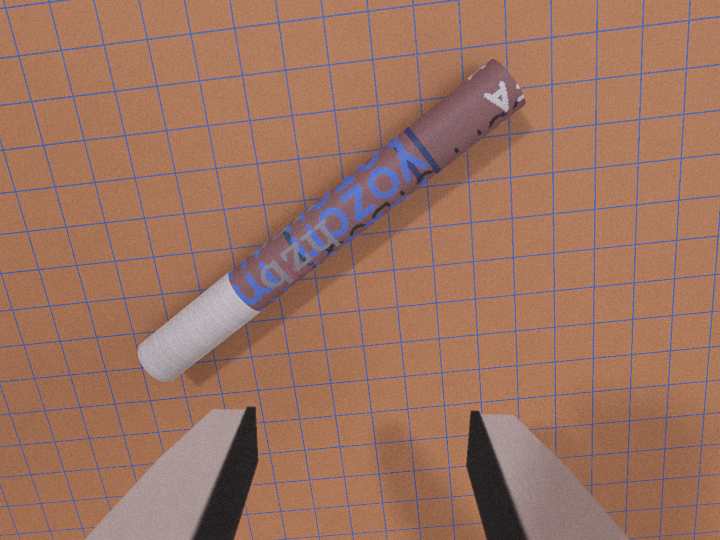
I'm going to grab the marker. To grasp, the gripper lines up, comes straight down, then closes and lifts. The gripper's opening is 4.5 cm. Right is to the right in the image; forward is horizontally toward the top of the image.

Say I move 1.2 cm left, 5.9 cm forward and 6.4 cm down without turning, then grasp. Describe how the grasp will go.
A finger hits the marker on the way in.
